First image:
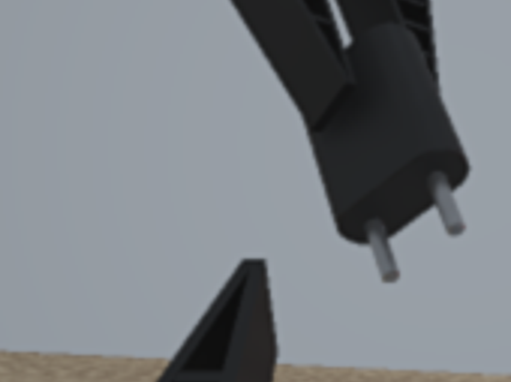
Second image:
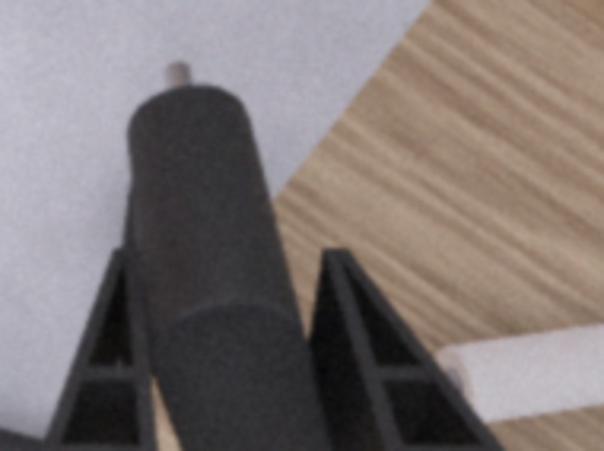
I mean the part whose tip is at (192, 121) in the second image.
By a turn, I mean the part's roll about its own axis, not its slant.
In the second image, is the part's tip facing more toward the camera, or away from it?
away

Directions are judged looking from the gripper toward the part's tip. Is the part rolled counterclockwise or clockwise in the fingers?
counterclockwise

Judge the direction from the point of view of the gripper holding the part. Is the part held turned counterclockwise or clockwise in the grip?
counterclockwise
